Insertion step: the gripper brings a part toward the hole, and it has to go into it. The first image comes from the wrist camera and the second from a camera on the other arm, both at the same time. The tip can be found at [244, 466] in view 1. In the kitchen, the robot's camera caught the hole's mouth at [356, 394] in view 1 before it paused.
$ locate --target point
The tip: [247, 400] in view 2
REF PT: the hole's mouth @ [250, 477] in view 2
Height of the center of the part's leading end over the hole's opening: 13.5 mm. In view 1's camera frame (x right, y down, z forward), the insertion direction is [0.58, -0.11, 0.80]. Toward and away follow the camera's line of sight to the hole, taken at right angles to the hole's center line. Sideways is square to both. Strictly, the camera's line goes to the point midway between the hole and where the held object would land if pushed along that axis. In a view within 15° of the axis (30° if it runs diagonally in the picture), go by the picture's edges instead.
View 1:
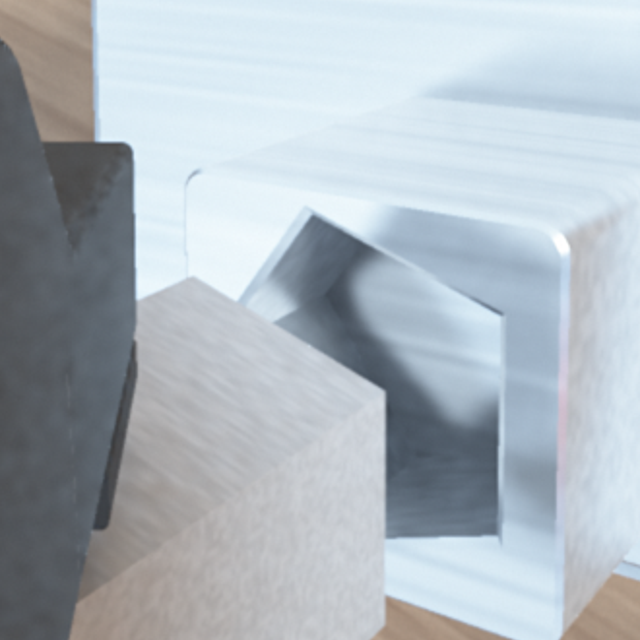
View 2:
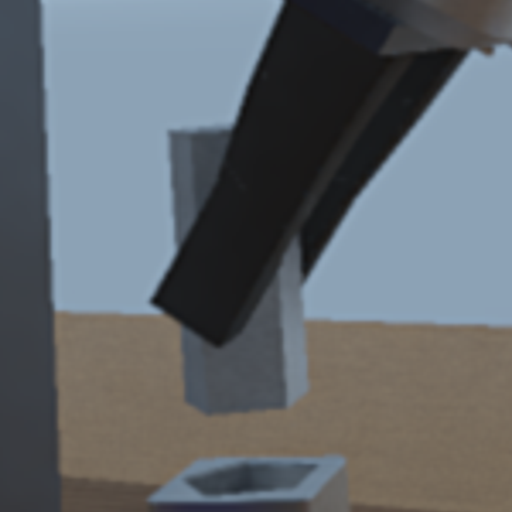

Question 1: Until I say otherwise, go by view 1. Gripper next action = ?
It's lined up and straight, so push it straight in.
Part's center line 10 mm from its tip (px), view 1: [138, 536]
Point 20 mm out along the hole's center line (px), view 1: [175, 515]
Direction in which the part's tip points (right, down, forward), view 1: [0.59, -0.11, 0.80]
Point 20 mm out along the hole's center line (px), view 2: [243, 364]
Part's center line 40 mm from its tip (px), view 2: [233, 175]
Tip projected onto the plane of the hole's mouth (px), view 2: [251, 476]
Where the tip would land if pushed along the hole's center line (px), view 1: [358, 390]
